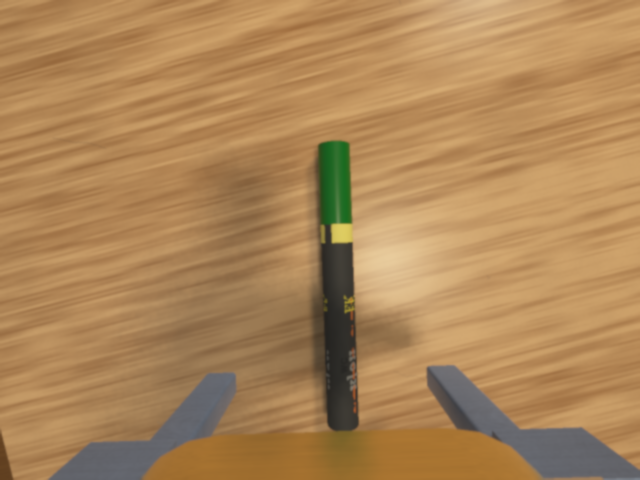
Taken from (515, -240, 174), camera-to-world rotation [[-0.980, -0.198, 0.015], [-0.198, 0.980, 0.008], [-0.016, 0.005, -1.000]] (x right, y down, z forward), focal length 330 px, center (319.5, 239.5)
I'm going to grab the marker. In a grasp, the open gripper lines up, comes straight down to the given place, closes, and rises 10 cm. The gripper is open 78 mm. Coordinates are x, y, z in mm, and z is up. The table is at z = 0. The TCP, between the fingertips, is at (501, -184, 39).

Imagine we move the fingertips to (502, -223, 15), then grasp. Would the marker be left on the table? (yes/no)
yes
